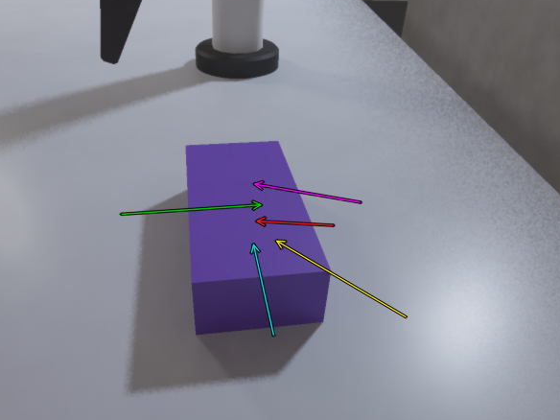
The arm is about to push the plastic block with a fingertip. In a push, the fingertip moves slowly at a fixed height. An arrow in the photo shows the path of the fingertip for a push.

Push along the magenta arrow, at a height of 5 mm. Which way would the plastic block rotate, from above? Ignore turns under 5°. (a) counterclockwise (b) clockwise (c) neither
a
